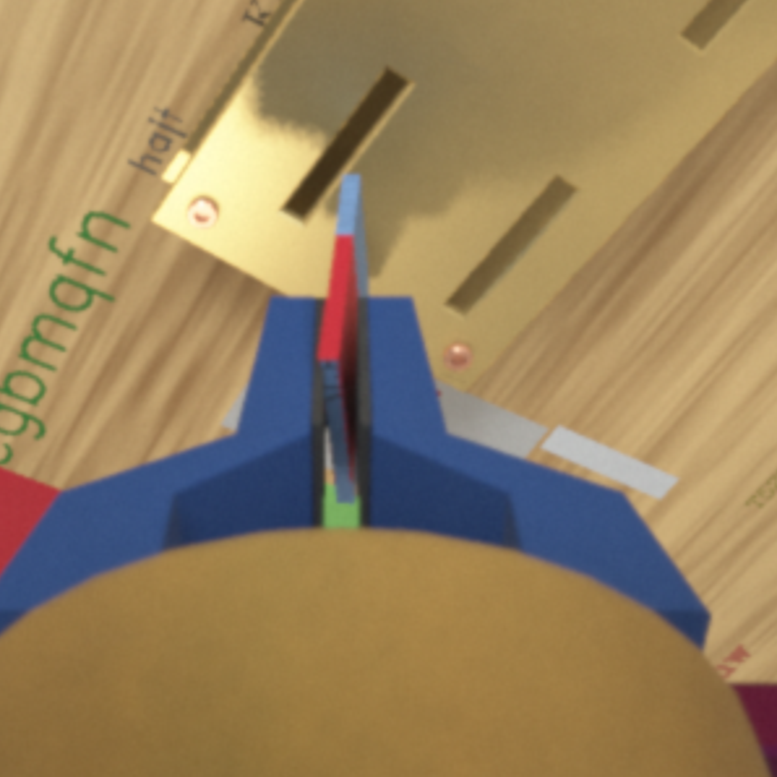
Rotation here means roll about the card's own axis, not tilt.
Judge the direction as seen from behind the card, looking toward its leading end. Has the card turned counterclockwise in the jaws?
Yes
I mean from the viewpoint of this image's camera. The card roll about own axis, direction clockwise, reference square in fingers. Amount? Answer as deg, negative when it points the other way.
-4
